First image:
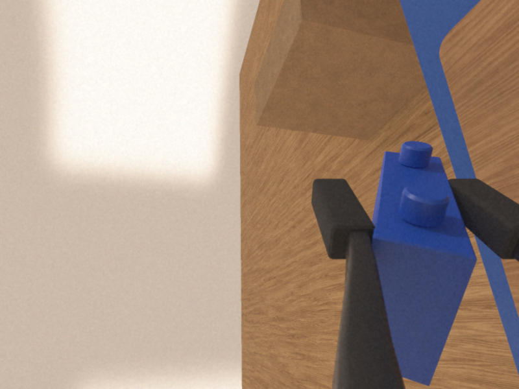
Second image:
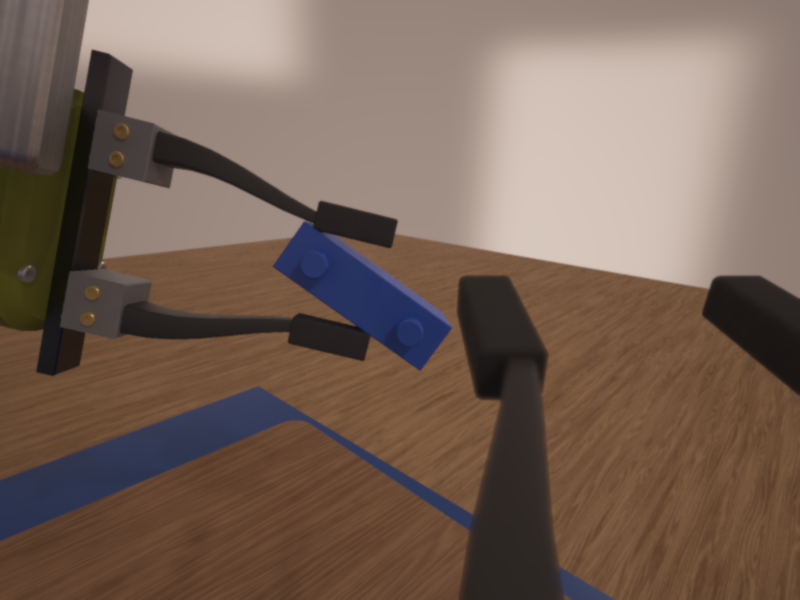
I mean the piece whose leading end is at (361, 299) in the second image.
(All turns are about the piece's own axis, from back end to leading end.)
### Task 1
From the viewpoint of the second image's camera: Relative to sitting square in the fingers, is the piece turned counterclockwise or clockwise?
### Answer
clockwise
